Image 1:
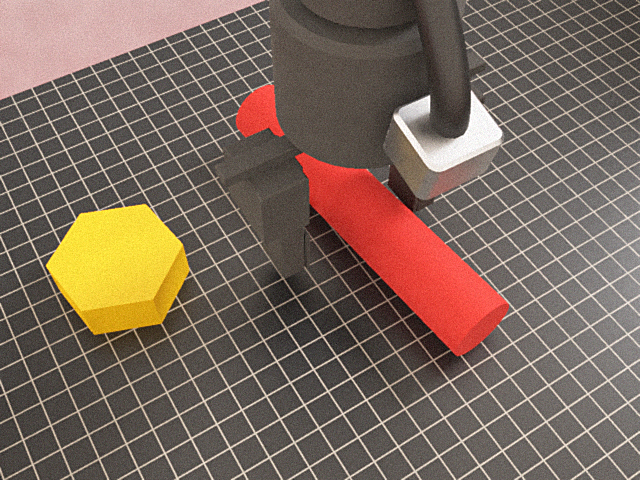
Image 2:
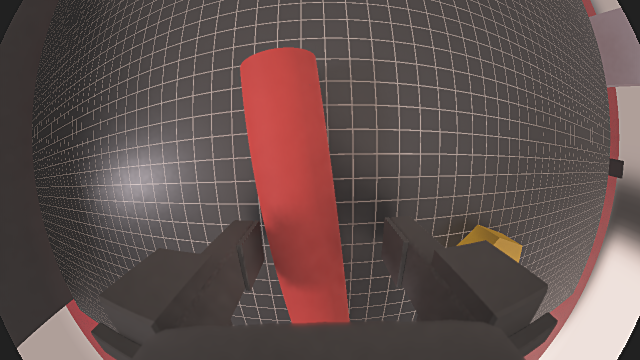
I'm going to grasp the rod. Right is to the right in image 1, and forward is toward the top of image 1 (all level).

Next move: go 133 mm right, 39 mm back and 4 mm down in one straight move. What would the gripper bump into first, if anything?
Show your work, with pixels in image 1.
Path of the gripper's tip: (350, 224) to (617, 293)
Height above the table: 12 mm to 9 mm
After 37 mm, a finger hits the rod at (356, 247).
Answer: The rod
